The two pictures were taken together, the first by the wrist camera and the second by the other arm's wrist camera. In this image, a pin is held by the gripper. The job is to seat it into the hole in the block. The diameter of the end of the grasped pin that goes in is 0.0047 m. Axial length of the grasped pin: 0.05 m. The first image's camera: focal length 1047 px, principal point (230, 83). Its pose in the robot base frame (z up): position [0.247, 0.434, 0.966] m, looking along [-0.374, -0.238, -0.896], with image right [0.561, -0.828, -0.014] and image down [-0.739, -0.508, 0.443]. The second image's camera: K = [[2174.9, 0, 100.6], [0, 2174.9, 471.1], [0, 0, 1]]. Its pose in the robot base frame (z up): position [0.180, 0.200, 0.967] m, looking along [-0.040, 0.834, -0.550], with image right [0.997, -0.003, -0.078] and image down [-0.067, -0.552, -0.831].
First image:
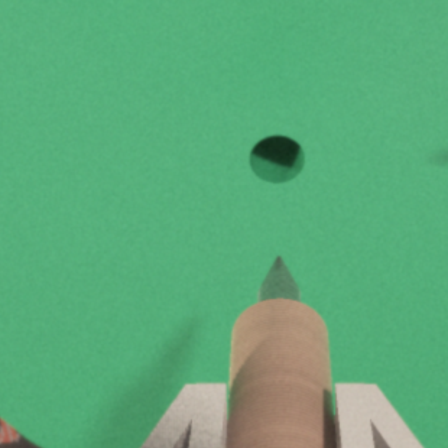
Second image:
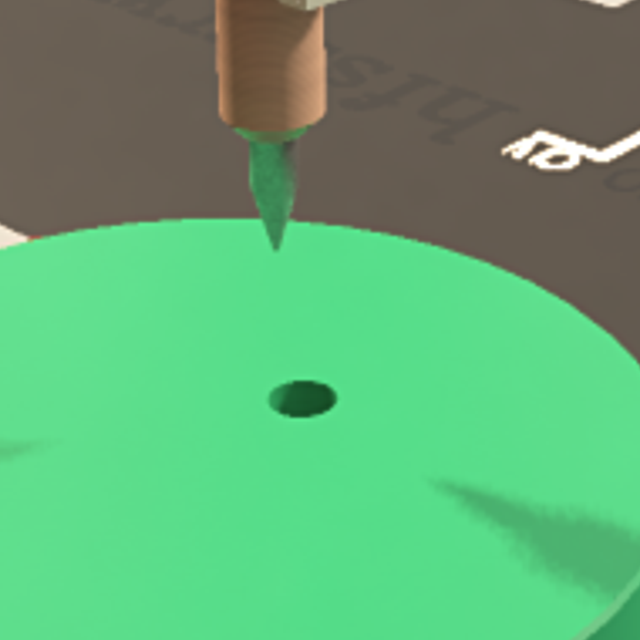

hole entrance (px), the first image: (277, 159)
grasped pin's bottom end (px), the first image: (278, 258)
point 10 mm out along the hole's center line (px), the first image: (279, 201)
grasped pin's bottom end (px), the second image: (276, 249)
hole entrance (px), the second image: (302, 398)
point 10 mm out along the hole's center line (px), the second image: (299, 314)
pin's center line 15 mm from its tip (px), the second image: (272, 106)
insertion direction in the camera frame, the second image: [0.08, 0.83, 0.55]
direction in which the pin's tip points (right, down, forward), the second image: [0.07, 0.85, 0.52]
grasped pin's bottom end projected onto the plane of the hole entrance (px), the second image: (282, 406)
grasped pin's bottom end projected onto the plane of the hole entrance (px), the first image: (275, 175)
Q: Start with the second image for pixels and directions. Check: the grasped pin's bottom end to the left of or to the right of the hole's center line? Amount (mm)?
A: 2 mm left
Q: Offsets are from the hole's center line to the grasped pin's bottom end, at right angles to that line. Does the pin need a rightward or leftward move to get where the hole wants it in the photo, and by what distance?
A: Rightward, 2 mm
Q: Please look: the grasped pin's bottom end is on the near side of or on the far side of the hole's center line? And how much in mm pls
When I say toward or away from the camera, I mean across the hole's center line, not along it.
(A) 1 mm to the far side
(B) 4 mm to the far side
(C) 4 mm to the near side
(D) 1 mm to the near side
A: D
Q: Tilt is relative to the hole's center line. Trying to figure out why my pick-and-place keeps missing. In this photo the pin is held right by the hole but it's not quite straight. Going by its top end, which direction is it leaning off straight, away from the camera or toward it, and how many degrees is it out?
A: Away from the camera, 2°
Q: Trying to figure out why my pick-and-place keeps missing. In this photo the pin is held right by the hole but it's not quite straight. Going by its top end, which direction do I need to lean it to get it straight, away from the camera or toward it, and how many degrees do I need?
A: Toward the camera, 2°
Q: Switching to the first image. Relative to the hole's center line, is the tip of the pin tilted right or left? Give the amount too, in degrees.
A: 1° right
